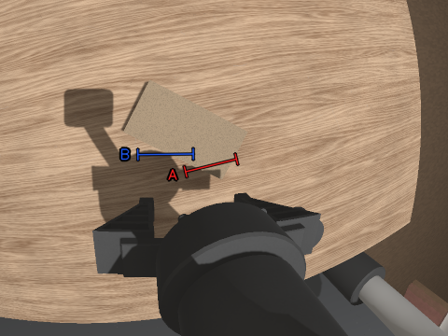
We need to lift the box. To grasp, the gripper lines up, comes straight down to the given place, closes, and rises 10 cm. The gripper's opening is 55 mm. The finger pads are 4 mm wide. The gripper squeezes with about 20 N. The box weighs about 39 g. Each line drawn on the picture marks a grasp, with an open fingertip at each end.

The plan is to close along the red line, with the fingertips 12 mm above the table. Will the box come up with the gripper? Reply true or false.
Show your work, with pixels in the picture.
Open fingertips: (185, 171) and (236, 159)
Way in: clear.
The fingers overlap it by 15 mm from their tips.
They meet a corner or a slope.
That's too steep for friction to hold.
Answer: false
